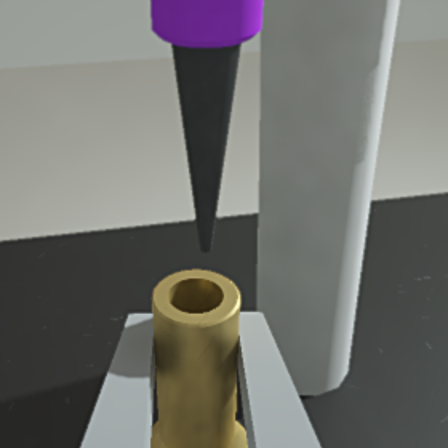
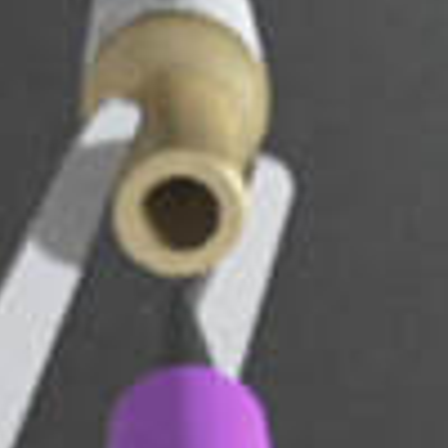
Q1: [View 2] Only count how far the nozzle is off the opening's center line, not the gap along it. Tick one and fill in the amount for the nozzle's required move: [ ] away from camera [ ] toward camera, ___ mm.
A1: Toward camera, 4.7 mm

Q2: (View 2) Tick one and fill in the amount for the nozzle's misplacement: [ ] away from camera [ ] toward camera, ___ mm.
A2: Away from camera, 4.7 mm

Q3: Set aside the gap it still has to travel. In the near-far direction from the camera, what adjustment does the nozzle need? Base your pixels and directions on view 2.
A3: Move it nearer the camera.
